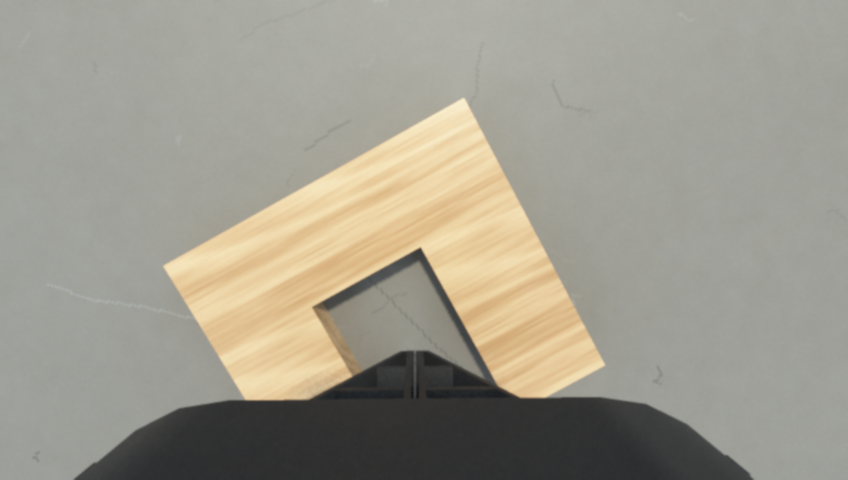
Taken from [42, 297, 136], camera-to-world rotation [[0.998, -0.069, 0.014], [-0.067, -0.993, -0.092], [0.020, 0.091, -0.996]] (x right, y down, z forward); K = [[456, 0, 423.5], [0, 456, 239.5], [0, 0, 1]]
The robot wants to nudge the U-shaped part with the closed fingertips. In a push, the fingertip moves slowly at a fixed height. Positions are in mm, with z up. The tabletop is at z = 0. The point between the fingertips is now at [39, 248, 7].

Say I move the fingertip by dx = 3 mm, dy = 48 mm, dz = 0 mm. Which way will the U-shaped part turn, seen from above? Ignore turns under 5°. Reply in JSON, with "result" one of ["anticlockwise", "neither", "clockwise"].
{"result": "anticlockwise"}
